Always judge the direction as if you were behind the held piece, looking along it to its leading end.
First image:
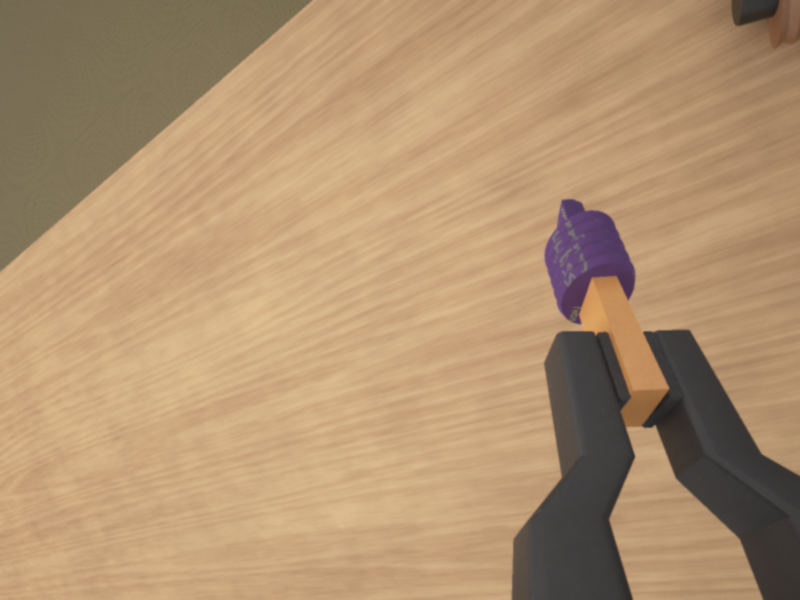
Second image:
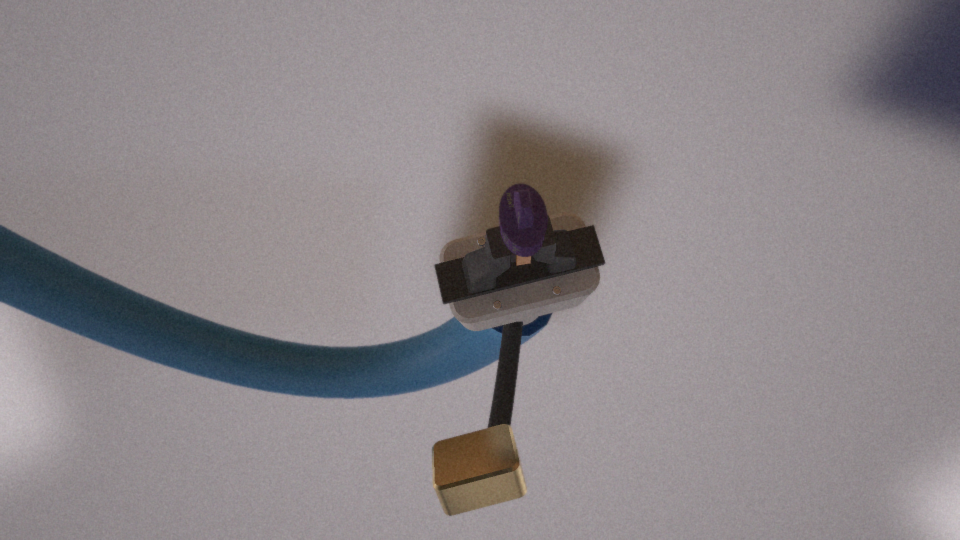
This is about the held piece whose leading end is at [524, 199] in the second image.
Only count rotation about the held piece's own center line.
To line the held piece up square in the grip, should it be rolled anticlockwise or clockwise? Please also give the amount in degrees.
clockwise, 5°

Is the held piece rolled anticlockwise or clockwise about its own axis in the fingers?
anticlockwise
